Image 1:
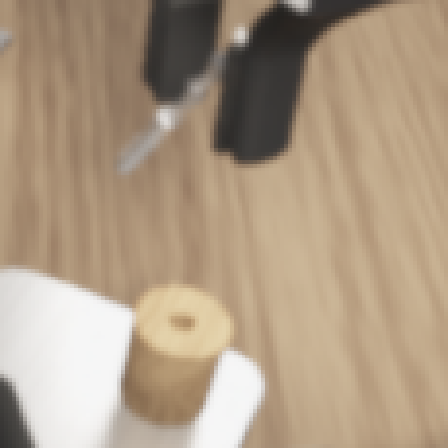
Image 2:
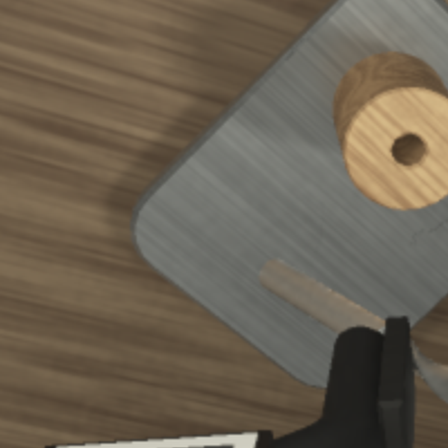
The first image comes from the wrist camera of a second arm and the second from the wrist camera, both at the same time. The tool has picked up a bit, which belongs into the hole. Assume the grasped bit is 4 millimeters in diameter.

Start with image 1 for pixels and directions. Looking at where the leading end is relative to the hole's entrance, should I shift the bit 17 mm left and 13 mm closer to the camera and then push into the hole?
No. That move goes the wrong way. Swing the bit's back end 15.8° left and 26.7° farther from the camera, pivoting on its leading end. Move the bit 17 mm right and 13 mm closer to the camera. Then slide it straight in.
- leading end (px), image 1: (123, 164)
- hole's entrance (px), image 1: (182, 320)
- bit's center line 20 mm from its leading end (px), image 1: (162, 124)
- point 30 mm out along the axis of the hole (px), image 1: (215, 200)
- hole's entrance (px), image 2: (408, 150)
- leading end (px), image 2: (271, 273)
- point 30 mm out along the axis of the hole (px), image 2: (442, 231)
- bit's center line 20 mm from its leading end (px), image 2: (369, 332)
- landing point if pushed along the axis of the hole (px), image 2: (266, 204)
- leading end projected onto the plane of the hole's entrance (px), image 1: (105, 255)
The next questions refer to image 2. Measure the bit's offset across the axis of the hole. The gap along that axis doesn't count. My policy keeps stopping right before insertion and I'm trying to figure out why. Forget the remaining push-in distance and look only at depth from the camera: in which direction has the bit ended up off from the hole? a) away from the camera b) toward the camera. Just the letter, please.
a
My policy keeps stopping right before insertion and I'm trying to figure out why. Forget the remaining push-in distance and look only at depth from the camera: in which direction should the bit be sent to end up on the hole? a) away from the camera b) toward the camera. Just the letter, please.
b
